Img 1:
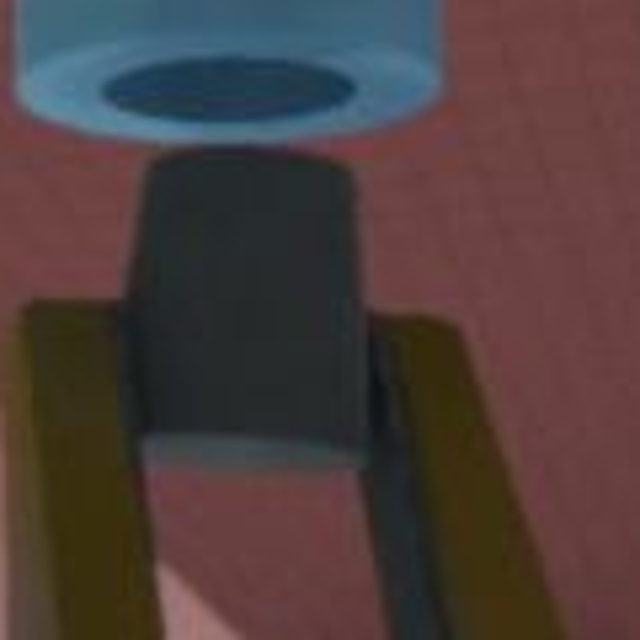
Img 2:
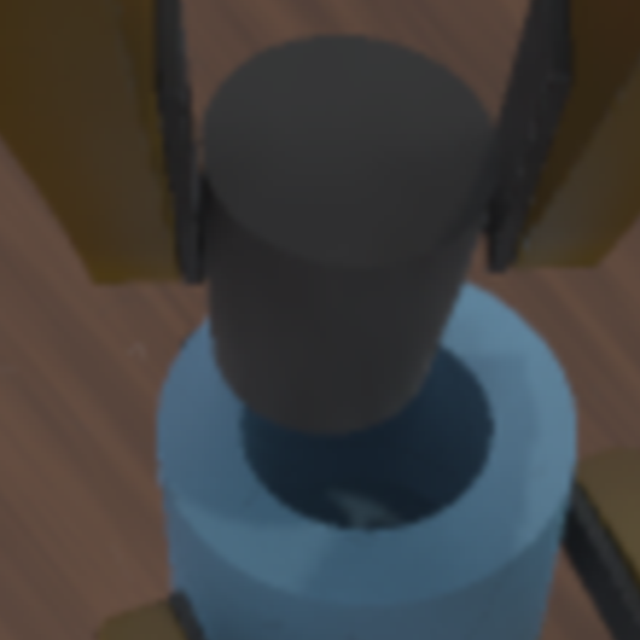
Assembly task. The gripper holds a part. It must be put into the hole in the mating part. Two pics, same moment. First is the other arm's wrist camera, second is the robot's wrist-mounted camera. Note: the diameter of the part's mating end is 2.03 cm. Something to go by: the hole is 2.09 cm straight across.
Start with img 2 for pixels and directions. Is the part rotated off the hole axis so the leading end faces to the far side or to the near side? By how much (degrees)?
1.7° to the far side
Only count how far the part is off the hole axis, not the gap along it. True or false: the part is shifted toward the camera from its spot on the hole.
False
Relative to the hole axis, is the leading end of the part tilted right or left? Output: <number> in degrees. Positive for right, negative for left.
-4.8
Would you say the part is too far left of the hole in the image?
Yes
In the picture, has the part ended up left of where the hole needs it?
Yes
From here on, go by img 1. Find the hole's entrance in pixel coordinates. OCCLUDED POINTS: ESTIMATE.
(228, 92)
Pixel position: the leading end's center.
(250, 176)
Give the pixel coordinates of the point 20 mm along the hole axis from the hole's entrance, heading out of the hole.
(231, 335)
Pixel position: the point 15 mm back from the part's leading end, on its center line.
(241, 352)
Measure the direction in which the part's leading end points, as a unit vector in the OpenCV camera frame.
[0.06, -0.96, 0.26]
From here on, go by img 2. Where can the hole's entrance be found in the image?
(366, 424)
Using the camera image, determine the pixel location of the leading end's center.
(321, 341)
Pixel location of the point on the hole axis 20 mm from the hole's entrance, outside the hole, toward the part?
(372, 266)
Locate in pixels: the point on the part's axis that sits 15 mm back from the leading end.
(339, 222)
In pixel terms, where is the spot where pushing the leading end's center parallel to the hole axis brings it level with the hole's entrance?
(321, 384)
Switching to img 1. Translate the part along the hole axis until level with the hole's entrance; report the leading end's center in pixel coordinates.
(249, 108)
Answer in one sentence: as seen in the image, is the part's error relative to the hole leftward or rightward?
Its error is rightward.
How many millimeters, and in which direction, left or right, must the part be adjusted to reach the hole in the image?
2 mm, left
